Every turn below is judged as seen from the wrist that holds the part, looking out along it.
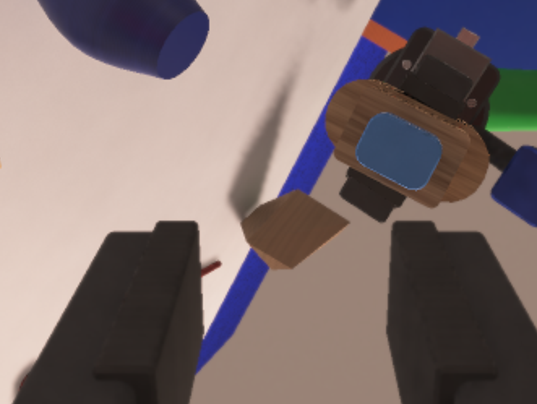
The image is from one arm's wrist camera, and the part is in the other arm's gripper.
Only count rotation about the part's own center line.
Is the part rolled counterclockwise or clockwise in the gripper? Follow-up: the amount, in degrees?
clockwise, 5.1°
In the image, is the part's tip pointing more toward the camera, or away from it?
toward
